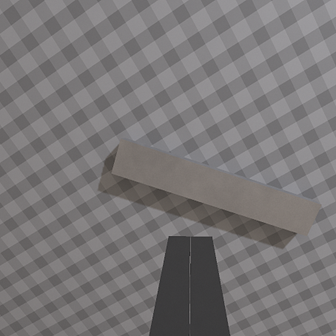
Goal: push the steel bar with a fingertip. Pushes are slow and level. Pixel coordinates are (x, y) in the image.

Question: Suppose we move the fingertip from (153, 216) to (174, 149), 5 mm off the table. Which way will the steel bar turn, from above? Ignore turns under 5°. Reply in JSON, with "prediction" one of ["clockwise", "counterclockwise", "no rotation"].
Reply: {"prediction": "clockwise"}
